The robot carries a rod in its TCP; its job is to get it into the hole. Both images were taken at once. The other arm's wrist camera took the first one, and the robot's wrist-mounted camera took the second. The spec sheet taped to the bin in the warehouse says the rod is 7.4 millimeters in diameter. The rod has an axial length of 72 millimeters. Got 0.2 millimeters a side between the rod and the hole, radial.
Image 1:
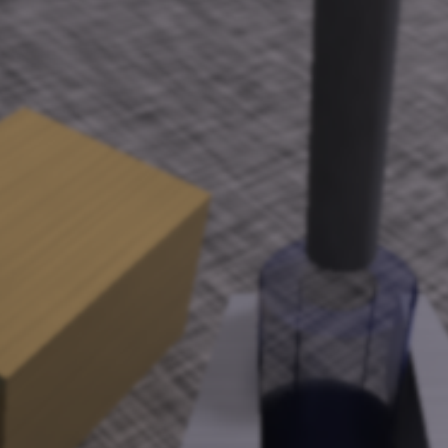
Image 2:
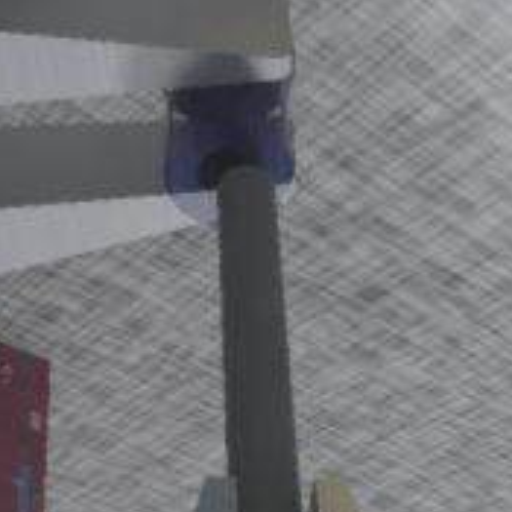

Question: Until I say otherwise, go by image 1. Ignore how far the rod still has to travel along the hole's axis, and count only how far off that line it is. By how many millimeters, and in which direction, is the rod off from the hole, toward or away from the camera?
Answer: 2 mm away from the camera
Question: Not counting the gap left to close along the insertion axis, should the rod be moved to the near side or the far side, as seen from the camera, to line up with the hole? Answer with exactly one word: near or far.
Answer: near
